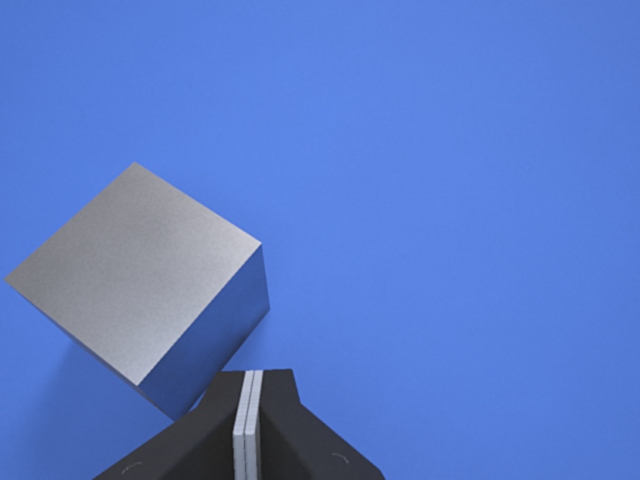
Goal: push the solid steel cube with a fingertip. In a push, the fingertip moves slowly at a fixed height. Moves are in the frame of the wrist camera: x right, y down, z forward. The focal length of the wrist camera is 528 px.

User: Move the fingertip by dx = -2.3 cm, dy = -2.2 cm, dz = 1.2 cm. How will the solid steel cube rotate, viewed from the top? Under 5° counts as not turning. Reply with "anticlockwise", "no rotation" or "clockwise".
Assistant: no rotation
